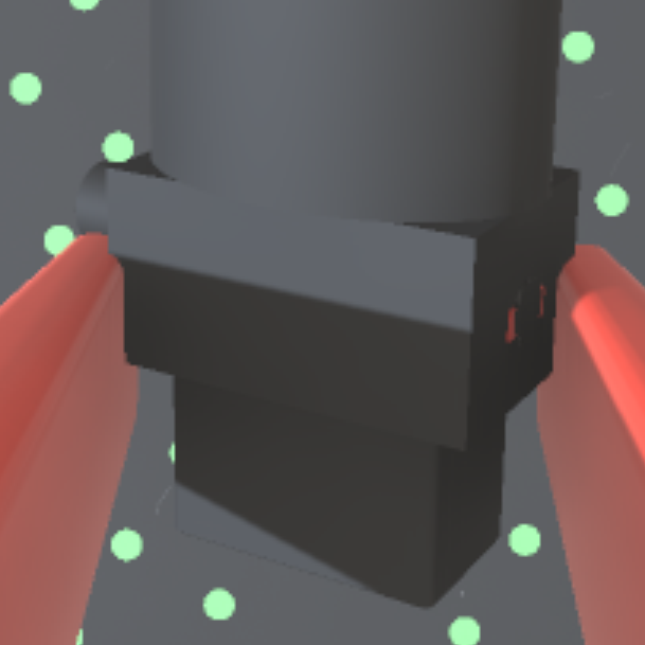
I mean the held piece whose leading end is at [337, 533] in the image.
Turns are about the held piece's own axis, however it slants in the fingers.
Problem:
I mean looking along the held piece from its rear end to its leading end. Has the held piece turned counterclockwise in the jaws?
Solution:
No

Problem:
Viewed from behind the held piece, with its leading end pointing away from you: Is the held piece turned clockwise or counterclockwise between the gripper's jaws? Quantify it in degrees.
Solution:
29 deg clockwise

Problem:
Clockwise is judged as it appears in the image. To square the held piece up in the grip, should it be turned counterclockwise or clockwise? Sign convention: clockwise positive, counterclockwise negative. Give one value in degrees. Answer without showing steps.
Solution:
-29

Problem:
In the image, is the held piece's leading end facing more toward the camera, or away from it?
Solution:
Away
